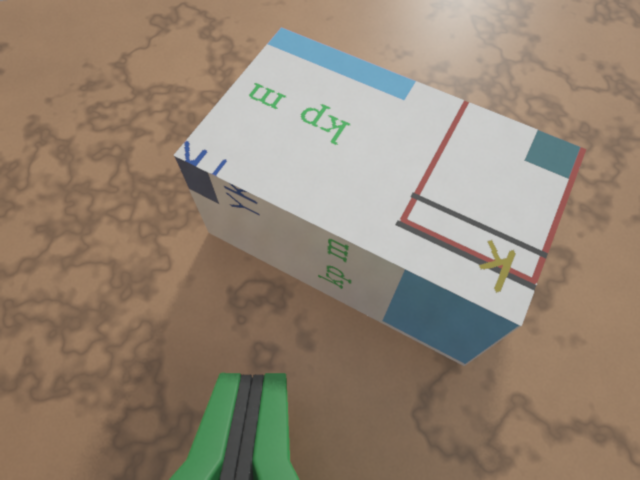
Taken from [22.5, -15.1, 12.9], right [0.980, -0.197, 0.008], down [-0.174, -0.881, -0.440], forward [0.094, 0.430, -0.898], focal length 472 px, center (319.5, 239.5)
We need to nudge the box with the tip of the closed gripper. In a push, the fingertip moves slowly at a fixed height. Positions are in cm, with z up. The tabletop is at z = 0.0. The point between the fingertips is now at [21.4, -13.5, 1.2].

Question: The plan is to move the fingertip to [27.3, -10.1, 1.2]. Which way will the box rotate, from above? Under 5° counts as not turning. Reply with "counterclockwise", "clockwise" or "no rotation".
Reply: counterclockwise

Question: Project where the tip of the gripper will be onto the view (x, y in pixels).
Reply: [448, 238]
